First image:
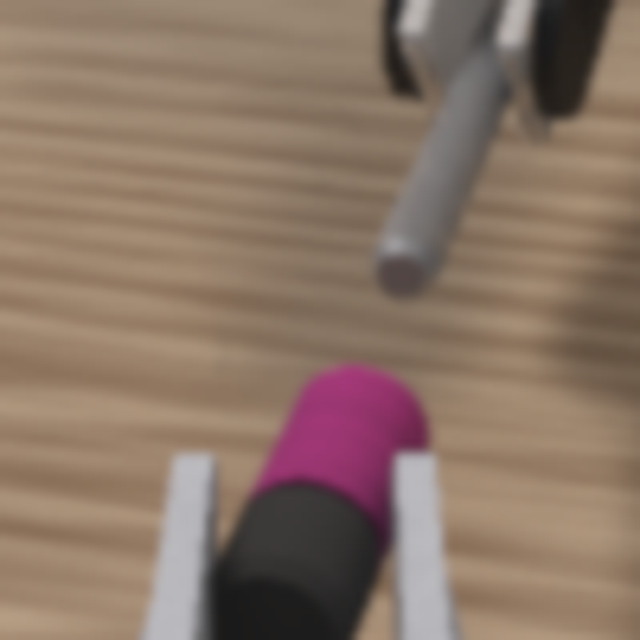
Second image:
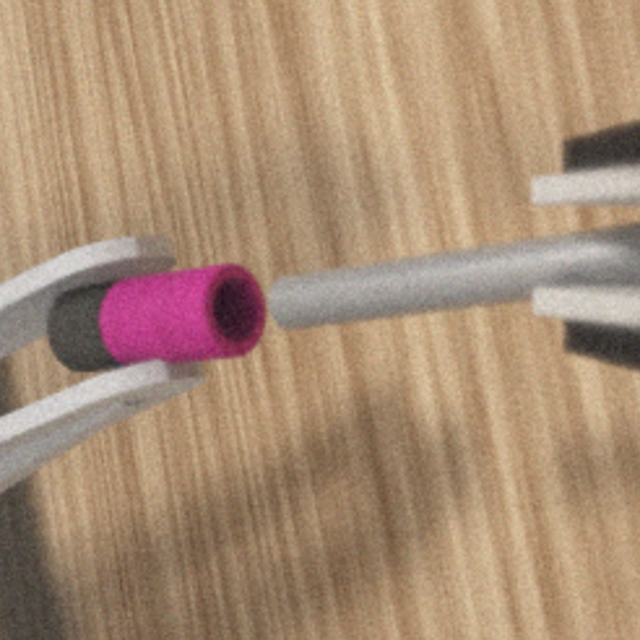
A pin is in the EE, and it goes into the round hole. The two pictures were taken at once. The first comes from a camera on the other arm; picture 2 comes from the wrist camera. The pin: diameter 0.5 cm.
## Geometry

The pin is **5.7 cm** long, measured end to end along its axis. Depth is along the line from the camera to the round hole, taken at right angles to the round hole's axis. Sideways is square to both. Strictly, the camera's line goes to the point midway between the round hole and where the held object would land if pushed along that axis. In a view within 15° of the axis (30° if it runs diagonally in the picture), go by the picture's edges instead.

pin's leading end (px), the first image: (400, 276)
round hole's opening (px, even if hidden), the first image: (362, 425)
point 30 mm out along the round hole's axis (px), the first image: (447, 231)
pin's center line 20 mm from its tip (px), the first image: (451, 160)
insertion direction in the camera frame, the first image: [-0.23, 0.35, -0.91]
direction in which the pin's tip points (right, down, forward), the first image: [-0.22, 0.35, -0.91]
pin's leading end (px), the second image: (281, 303)
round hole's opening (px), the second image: (236, 309)
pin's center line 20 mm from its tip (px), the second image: (462, 278)
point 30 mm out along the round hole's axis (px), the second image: (488, 278)
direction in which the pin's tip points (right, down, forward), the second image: [-0.82, 0.15, 0.55]
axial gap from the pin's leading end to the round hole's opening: 11.0 mm
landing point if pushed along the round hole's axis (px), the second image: (195, 314)
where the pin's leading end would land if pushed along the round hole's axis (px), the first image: (366, 351)
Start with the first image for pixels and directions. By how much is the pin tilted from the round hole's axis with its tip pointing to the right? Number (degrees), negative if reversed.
1
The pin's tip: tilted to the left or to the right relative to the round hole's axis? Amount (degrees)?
1° right
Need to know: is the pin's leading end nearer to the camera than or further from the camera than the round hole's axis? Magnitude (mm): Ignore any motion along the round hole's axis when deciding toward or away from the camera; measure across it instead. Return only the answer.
5.4 mm nearer
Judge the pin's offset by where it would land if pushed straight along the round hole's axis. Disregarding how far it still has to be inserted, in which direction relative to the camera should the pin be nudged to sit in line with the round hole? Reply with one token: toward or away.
away
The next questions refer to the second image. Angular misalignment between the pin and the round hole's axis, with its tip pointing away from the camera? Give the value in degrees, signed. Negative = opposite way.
0
